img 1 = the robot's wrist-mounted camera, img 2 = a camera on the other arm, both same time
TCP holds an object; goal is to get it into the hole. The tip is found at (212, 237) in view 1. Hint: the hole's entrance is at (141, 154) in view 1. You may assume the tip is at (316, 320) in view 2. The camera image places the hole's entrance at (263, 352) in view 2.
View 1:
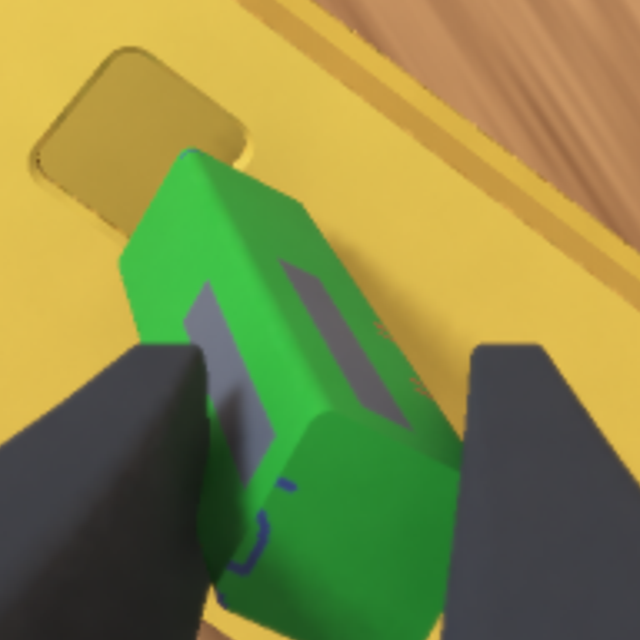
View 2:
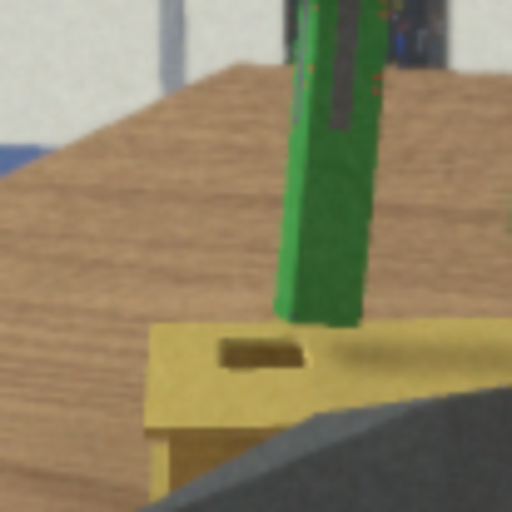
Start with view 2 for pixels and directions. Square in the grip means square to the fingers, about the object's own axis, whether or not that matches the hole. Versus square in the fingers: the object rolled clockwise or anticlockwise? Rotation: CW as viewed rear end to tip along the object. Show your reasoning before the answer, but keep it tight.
Across its tip, its midline runs from (279, 317) to (352, 322)
Square in the fingers, that would run from (289, 321) to (342, 318)
So it's rolled about 31° clockwise
=> Clockwise
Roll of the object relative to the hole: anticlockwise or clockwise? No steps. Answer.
Anticlockwise
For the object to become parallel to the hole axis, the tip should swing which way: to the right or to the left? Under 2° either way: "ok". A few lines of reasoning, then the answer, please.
Tip at (316, 320)
50 mm back along its center line: (343, 12)
If it were straight, that would be at (316, 12)
The difference has a component of 28.1 px to the right
At about 6.3 px/mm, that's 28.1 / 6.3 = 4.5 mm
Its rear end leans asin(4.5 / 50) = 5° that way, so its tip points to the left
=> Right
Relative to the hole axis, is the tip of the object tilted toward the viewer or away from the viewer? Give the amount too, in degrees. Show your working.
If it were straight, the object would be seen about 72° from end-on
It's seen about 81° from end-on
Its rear end leans 81 - 72 = 9° away from the viewer, so its tip points toward the viewer
=> Toward, 9°
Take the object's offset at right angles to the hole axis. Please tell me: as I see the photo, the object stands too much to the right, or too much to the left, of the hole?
Too much to the right
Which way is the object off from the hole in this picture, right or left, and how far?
Right, 8.6 mm
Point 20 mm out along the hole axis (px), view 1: (117, 225)
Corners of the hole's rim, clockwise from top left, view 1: (126, 45), (255, 141), (155, 262), (26, 167)
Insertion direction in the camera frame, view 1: [-0.08, -0.18, 0.98]
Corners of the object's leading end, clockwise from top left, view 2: (271, 311), (342, 315), (362, 329), (288, 324)
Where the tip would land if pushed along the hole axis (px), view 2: (315, 352)
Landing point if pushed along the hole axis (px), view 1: (216, 217)
